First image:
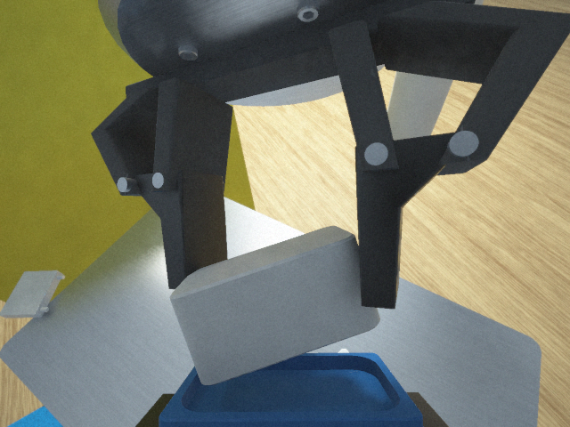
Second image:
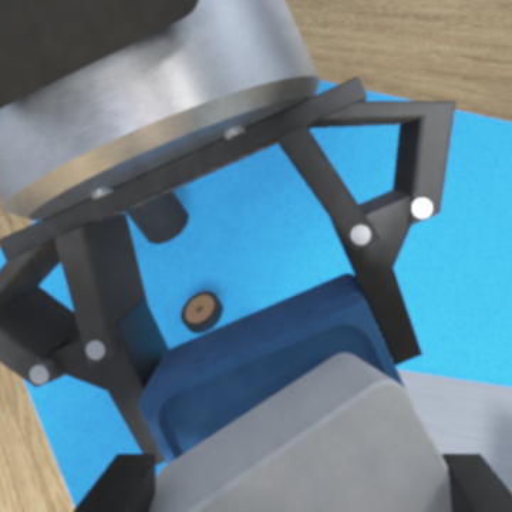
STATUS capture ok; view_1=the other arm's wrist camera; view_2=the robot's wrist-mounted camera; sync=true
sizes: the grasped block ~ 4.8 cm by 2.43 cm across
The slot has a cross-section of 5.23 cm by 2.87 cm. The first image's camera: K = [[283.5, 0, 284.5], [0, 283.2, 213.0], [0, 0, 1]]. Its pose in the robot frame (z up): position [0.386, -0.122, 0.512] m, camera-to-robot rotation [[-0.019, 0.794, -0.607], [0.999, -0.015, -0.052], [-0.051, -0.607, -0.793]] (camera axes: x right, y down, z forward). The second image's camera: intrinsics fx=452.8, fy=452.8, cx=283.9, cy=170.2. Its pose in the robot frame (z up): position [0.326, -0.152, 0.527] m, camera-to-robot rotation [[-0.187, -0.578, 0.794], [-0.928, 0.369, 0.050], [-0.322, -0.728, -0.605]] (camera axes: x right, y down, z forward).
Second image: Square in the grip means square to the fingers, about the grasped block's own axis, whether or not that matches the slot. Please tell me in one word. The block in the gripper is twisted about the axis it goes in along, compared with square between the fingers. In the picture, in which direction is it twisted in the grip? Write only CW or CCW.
CCW
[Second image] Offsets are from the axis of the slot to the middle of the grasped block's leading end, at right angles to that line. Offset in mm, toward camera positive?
-2 mm
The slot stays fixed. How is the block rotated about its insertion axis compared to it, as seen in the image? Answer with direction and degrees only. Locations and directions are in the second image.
counterclockwise 3 degrees
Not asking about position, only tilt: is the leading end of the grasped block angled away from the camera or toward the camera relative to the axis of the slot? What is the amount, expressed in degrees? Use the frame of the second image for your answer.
16° away
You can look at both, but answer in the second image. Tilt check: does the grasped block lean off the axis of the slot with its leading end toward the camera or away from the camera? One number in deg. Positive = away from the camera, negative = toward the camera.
16
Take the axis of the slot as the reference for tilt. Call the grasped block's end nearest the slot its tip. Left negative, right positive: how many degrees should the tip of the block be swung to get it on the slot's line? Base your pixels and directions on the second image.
11°
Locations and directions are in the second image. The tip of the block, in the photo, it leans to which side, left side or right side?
left
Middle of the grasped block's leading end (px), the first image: (289, 334)
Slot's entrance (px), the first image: (289, 378)
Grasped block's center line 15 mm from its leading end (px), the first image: (273, 284)
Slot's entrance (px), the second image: (278, 416)
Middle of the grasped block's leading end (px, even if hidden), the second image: (282, 461)
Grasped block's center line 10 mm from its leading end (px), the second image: (292, 485)
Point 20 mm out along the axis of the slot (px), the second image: (275, 485)
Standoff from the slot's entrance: 11 mm
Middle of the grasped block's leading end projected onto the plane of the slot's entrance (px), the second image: (283, 427)
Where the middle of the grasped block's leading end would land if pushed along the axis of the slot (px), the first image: (289, 373)
